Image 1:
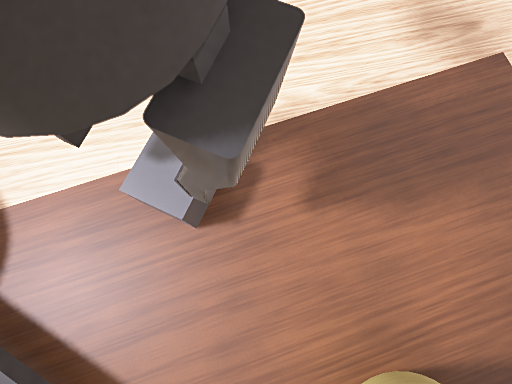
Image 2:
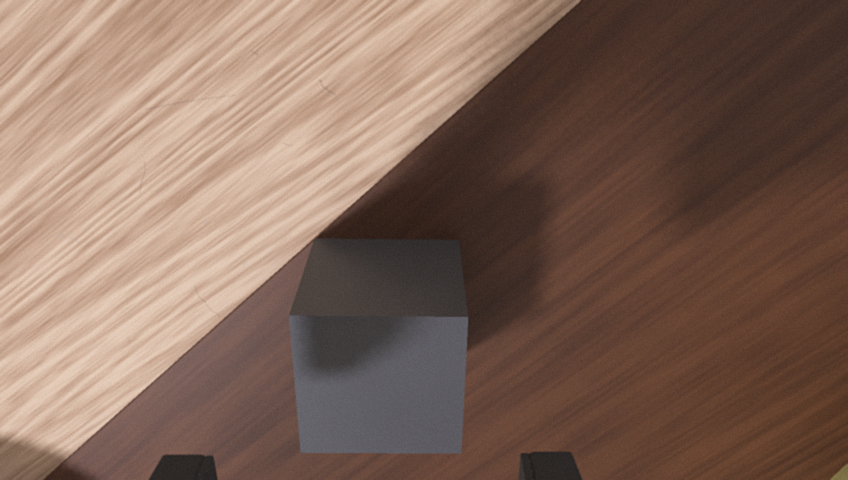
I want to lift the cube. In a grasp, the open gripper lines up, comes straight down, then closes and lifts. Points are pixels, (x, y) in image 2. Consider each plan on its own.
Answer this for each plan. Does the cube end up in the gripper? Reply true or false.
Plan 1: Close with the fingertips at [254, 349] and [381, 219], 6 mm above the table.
false
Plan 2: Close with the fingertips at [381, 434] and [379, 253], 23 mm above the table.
true
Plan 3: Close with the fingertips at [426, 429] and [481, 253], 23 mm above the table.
true
